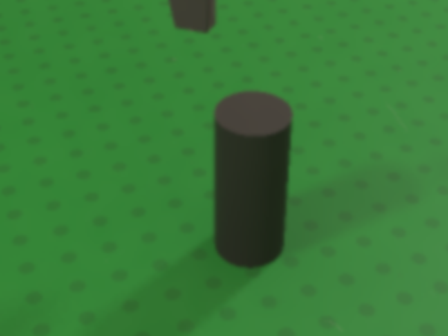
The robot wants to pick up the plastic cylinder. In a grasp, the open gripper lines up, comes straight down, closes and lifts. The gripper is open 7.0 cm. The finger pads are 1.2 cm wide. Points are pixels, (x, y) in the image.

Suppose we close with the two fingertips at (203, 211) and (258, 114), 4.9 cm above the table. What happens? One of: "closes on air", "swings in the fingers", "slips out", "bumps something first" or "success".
success
